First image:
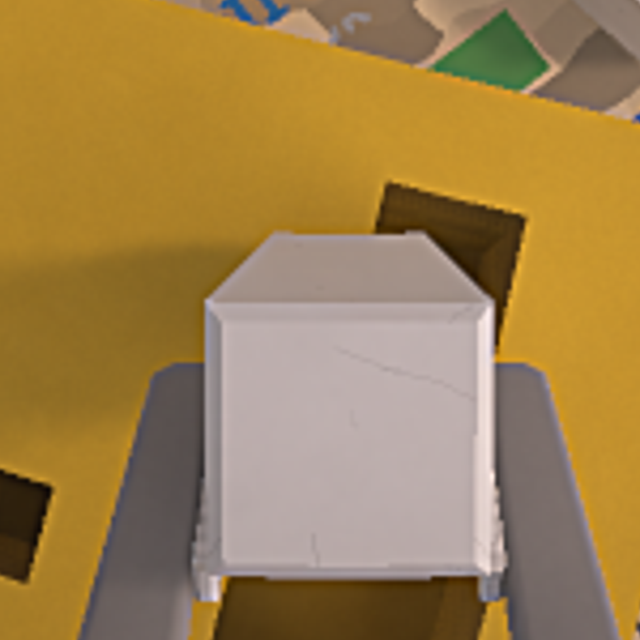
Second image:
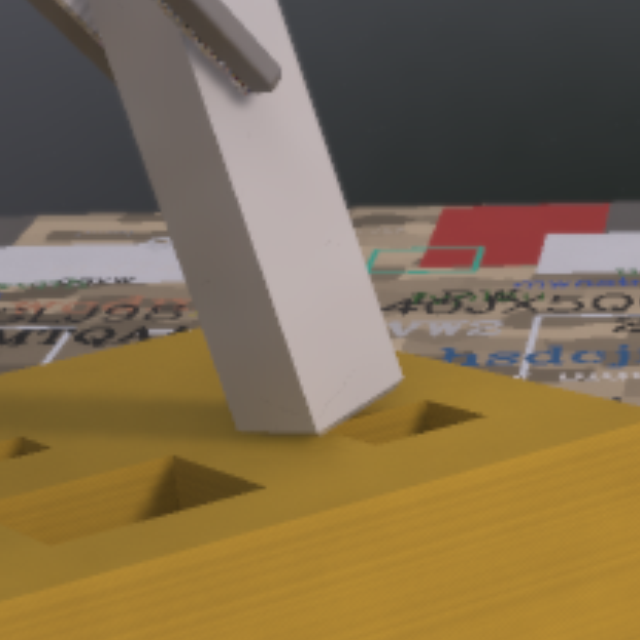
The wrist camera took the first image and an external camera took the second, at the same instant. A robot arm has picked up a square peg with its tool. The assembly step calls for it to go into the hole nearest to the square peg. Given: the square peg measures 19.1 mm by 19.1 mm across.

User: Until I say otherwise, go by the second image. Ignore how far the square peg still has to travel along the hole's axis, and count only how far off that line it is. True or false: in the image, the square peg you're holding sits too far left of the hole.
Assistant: True

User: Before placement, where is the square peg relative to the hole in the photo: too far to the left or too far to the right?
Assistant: It's too far to the left.

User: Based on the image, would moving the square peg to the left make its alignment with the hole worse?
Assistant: Yes

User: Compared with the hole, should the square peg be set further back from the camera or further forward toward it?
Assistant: Further forward

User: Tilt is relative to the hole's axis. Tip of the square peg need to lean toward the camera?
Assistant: Yes

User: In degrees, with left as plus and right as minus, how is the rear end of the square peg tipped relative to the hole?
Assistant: +10.6°

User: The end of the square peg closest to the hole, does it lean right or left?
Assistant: It leans right.
